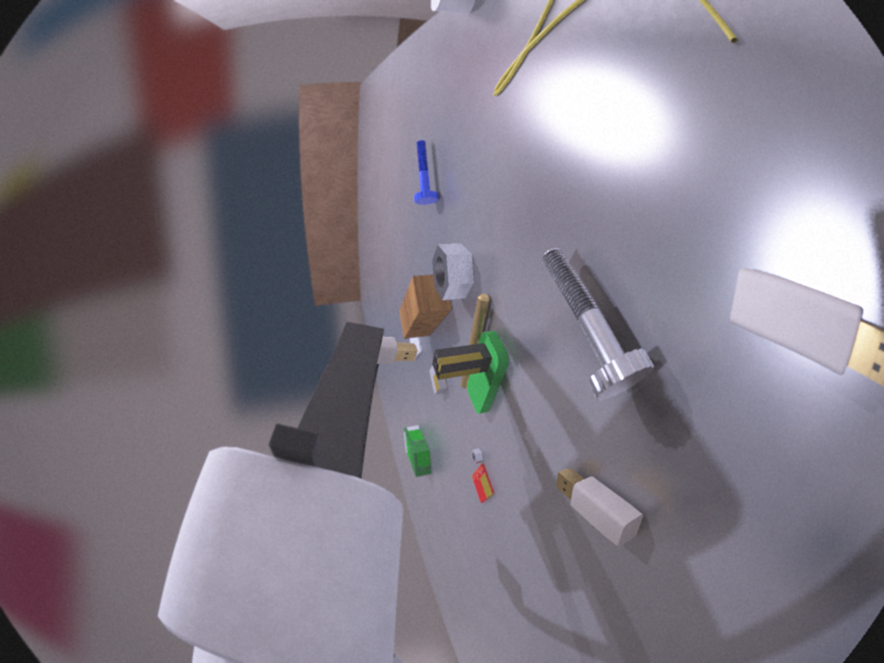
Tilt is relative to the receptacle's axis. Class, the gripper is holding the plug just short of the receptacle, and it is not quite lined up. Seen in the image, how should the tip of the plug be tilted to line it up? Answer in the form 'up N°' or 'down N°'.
up 9°
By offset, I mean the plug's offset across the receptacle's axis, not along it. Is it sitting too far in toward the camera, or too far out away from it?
Too far out away from it
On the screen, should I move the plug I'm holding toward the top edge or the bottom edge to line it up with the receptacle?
bottom
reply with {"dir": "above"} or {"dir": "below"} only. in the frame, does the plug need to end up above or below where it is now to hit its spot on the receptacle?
{"dir": "below"}
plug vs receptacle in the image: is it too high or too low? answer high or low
high
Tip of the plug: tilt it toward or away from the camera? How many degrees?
Toward, 10°
